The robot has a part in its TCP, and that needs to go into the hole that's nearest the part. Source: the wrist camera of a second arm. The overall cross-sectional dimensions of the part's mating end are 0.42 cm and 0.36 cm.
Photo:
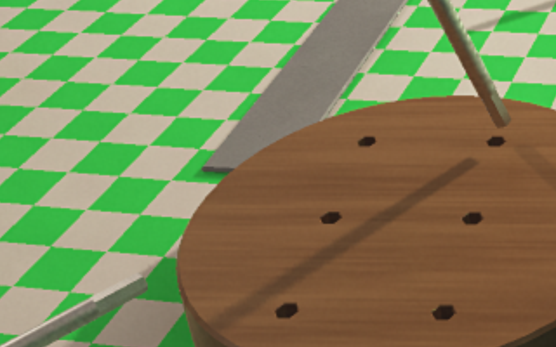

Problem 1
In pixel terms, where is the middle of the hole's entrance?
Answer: [495, 141]
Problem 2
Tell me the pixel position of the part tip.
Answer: [503, 122]
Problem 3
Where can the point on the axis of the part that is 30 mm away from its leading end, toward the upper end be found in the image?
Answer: [452, 25]
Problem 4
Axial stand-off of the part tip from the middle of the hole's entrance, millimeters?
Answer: 4.5 mm
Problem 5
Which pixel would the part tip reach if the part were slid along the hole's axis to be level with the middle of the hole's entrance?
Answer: [505, 139]
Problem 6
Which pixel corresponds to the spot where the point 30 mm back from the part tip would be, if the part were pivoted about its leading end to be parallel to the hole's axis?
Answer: [489, 0]
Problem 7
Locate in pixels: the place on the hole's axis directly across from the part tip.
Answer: [493, 123]
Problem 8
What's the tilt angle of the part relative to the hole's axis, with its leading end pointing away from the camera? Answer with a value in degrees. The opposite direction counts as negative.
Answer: 12
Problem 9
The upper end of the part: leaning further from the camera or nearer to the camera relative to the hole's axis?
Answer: nearer
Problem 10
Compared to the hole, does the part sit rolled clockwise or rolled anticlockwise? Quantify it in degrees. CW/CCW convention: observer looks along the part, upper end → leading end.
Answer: Hard to tell from this view: probably between 27° clockwise and 14° anticlockwise. A closer look or another angle would help.
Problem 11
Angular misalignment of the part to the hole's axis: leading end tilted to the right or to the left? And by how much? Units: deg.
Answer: right, 16°
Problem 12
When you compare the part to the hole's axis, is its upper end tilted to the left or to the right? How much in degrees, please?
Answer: left, 16°
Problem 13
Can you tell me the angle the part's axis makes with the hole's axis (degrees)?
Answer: 20°
